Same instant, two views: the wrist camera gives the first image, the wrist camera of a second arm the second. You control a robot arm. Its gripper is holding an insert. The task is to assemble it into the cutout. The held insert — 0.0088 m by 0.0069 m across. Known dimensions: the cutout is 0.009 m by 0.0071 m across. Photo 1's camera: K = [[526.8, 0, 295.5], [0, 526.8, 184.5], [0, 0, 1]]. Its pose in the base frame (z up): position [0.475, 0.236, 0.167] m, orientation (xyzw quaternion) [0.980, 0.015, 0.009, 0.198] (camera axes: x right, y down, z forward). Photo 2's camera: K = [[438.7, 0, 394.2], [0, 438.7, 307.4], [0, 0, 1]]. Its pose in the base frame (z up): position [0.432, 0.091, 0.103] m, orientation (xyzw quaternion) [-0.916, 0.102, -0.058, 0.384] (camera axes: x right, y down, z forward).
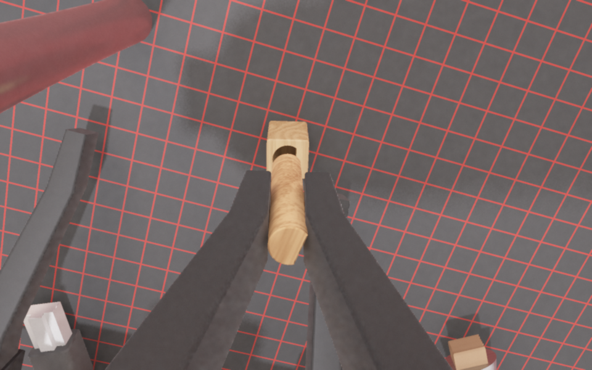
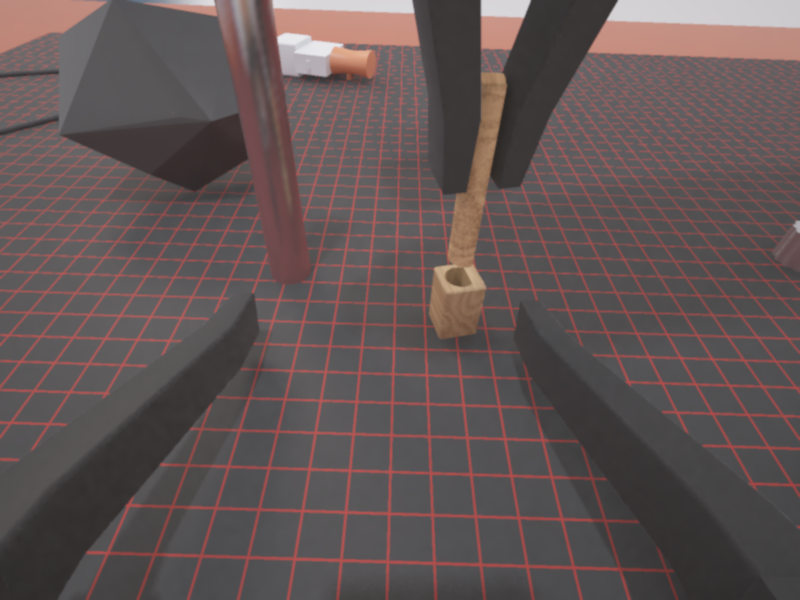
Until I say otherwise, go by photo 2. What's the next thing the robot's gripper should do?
Twist the insert 21° counterclockwise, as seen from its tail end. Then push it straight in.
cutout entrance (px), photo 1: [287, 159]
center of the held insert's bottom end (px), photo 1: [287, 168]
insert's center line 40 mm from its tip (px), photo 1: [289, 230]
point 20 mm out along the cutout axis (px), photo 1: [287, 186]
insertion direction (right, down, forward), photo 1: [-0.01, -0.39, 0.92]
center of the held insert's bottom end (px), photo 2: [463, 258]
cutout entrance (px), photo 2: [459, 276]
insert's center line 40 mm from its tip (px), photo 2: [488, 112]
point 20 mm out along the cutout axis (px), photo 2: [469, 218]
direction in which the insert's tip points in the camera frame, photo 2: [-0.03, 0.73, 0.68]
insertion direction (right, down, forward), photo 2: [-0.03, 0.72, 0.70]
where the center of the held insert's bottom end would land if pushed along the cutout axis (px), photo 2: [460, 277]
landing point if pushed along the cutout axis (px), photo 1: [287, 160]
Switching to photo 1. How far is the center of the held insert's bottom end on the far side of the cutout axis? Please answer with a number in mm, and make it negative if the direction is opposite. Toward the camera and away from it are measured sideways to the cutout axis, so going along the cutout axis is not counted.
+0.1
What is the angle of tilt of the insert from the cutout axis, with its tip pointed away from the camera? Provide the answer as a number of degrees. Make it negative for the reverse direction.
+1
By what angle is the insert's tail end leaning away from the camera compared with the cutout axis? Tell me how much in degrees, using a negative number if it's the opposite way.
-1
